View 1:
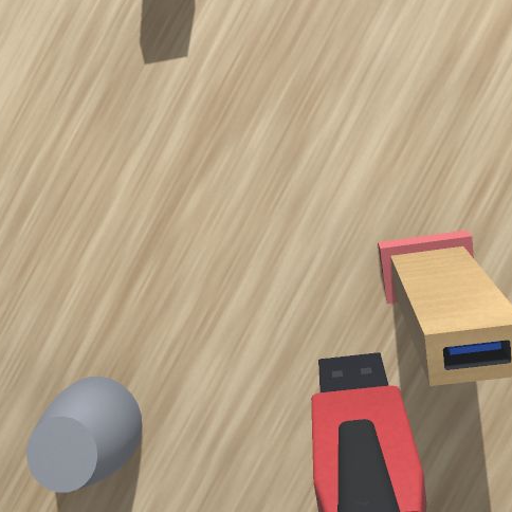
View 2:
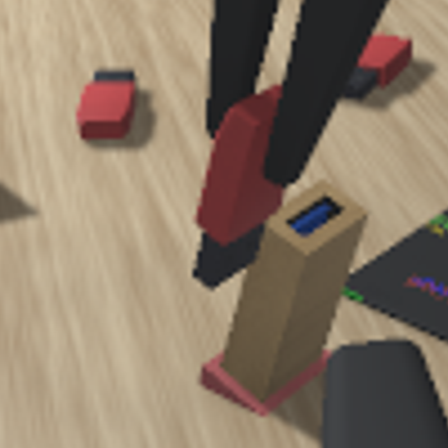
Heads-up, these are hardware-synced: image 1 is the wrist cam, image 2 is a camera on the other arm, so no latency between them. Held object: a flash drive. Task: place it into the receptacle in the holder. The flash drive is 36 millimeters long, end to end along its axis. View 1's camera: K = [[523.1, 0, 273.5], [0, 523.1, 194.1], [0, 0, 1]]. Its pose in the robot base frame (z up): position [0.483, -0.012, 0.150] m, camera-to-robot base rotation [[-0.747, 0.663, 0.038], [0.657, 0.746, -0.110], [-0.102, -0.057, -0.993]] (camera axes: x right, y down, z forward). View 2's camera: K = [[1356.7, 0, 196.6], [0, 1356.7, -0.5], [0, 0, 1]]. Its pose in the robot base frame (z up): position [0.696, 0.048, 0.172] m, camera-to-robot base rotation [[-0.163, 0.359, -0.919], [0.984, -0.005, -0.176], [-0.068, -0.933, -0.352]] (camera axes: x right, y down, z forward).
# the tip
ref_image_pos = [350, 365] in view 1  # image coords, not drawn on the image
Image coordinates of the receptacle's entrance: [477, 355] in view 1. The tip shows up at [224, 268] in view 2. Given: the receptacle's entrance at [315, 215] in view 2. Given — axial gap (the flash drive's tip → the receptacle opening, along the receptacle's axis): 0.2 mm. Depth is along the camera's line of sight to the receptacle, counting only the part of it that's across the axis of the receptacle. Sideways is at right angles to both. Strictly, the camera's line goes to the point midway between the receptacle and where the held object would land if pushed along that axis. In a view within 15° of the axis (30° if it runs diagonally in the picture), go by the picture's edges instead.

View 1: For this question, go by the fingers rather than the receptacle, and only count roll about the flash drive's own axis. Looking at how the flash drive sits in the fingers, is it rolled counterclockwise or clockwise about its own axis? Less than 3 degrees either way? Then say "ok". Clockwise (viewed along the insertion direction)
ok
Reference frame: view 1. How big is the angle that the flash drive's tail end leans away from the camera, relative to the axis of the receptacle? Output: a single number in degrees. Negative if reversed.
0
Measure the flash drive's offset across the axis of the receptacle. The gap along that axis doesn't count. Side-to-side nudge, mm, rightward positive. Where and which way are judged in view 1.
23 mm
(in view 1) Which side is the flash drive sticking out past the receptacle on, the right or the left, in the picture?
left
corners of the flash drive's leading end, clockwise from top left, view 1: [318, 358], [380, 351], [382, 371], [321, 378]
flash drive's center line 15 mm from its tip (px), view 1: [358, 417]
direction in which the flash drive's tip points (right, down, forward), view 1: [0.05, -0.27, 0.96]
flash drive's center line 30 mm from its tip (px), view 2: [258, 135]
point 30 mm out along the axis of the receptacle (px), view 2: [353, 87]
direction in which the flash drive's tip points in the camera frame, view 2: [-0.17, 0.82, 0.54]
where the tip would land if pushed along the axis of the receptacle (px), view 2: [224, 269]
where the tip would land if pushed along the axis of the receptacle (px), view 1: [350, 364]
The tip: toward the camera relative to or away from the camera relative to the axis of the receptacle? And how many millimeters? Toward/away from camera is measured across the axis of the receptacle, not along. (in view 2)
toward, 20 mm
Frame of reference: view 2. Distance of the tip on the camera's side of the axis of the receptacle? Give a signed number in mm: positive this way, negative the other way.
20
